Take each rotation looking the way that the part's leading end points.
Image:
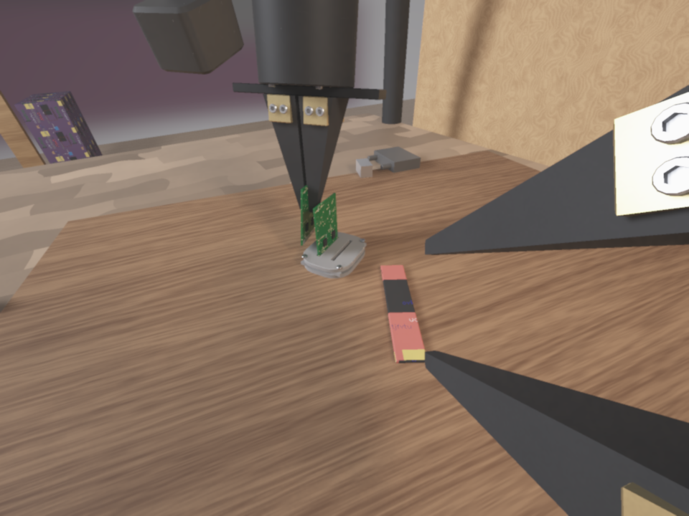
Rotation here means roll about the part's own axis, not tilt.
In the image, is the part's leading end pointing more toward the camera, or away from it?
away

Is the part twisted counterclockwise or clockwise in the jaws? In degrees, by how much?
counterclockwise, 5°
